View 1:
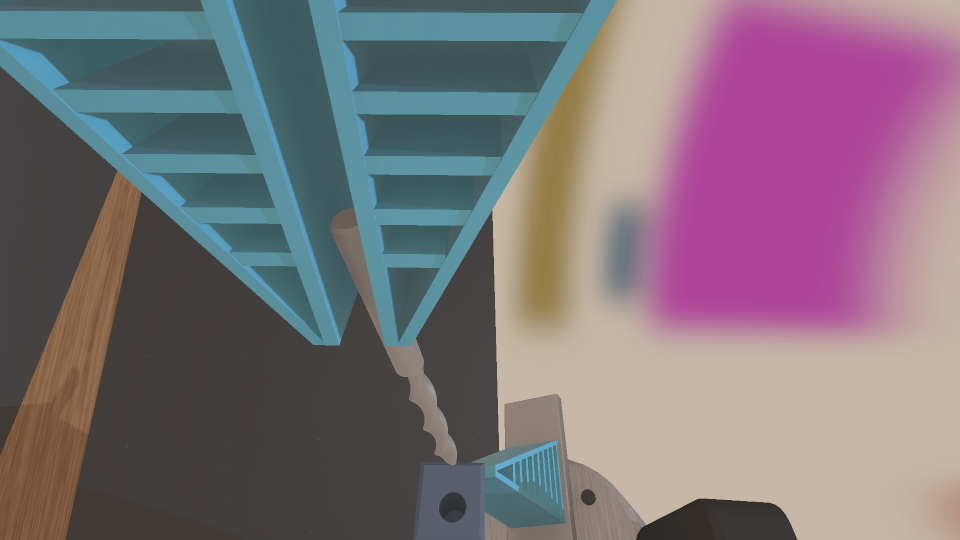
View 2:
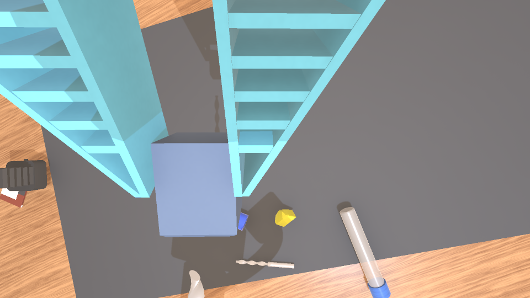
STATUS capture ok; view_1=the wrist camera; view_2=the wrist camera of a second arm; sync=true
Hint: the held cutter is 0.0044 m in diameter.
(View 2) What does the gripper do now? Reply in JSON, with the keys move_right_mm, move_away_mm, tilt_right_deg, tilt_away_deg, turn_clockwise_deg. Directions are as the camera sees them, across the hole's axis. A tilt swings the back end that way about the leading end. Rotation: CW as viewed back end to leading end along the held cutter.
{"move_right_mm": 5.1, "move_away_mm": -1.8, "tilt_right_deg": 0, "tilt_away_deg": -7, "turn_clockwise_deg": 0}
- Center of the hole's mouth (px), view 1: (452, 506)
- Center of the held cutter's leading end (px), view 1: (448, 457)
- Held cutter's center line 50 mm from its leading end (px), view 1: (383, 301)
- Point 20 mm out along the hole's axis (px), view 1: (447, 477)
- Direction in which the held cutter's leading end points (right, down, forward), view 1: [0.11, 0.70, 0.71]
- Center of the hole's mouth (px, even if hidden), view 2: (212, 222)
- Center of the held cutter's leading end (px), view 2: (194, 275)
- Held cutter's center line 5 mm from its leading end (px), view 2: (195, 289)
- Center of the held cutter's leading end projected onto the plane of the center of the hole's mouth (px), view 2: (190, 221)
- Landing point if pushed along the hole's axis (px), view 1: (451, 481)
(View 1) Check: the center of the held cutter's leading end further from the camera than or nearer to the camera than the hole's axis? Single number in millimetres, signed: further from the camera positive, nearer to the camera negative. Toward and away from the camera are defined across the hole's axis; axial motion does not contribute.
5.4
